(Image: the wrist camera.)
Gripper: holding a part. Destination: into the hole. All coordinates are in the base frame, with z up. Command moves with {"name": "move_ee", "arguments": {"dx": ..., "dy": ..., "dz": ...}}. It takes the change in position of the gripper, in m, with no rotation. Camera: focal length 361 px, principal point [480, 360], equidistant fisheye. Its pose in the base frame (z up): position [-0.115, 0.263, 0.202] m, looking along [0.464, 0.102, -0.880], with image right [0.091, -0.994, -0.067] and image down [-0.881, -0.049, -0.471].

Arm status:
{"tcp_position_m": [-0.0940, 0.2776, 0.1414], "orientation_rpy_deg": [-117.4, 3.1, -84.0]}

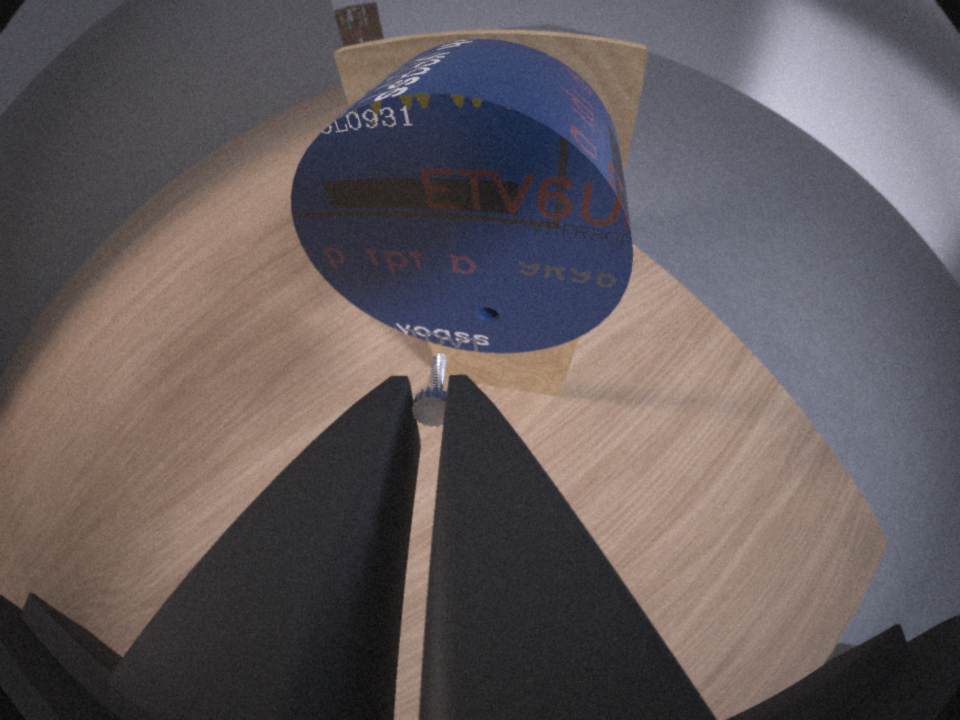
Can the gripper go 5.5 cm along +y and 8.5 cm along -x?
{"name": "move_ee", "arguments": {"dx": -0.0850, "dy": 0.0550, "dz": 0.0000}}

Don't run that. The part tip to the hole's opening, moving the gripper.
{"name": "move_ee", "arguments": {"dx": 0.0141, "dy": -0.0088, "dz": -0.0036}}

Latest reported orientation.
[-117.4, 3.1, -84.0]
